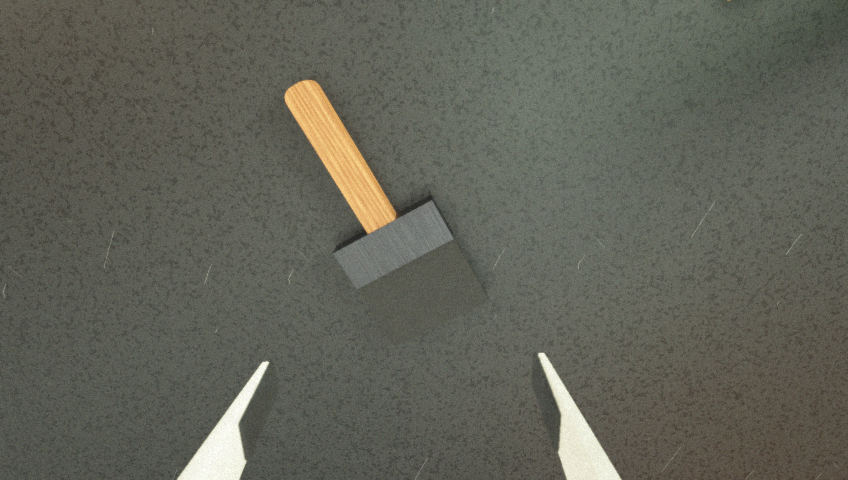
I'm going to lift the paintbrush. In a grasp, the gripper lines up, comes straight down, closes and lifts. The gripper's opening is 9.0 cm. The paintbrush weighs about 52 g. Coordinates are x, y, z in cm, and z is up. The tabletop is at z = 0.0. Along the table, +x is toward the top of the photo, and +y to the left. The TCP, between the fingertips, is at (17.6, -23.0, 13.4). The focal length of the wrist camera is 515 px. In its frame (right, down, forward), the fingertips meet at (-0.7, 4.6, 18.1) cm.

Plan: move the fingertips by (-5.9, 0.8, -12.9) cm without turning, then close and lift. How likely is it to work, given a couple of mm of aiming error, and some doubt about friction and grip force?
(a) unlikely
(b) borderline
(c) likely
a

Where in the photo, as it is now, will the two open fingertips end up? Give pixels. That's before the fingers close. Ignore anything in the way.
(328, 336) and (471, 332)

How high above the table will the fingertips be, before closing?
0.5 cm
